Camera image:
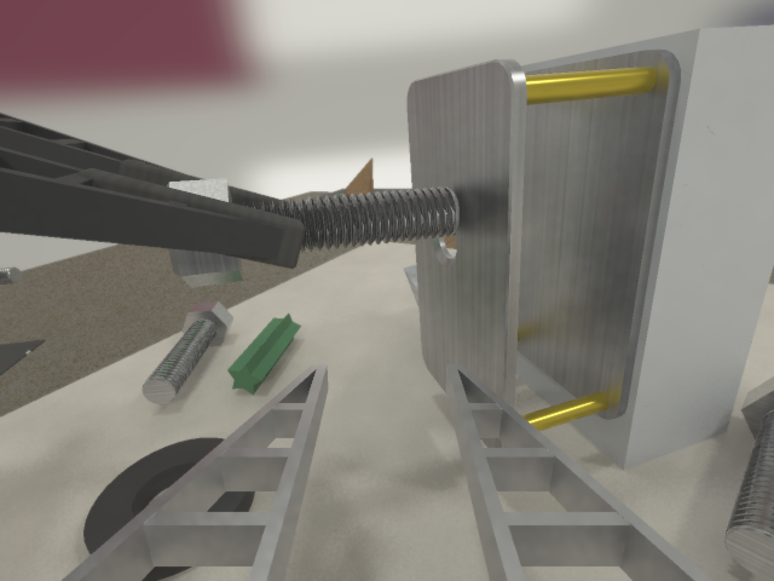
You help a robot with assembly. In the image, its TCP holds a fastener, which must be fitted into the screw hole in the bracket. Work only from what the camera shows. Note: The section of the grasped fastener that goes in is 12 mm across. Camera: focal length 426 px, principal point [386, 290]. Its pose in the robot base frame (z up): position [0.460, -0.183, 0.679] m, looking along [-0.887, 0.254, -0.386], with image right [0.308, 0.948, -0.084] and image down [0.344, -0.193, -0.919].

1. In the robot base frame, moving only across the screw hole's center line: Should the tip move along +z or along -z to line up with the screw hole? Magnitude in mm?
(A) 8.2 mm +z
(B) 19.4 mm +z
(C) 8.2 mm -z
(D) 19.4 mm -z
C
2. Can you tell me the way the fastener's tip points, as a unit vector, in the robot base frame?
[0.00, 1.00, -0.06]
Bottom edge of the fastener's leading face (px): [451, 235]
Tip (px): [449, 211]
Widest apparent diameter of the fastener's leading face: 49 px
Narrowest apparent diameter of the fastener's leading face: 21 px
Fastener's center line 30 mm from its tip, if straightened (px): [325, 231]
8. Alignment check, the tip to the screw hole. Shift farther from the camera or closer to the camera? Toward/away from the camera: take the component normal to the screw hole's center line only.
Farther
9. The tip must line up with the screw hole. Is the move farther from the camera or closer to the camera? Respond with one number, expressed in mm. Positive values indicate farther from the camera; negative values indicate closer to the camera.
9.4
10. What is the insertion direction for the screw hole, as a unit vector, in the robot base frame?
[0.00, 1.00, 0.00]
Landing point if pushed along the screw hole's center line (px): [454, 210]
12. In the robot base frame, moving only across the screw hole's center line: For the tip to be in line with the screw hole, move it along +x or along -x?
-x
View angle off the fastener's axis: 65°
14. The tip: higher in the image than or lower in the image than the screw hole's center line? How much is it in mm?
Higher, 5.9 mm
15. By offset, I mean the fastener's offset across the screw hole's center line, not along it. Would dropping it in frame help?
Yes
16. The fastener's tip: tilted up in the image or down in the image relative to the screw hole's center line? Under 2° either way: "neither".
Down
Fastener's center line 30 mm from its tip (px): [324, 223]
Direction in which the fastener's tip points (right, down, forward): [0.95, -0.14, 0.27]
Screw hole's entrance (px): [442, 236]
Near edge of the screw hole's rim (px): [452, 235]
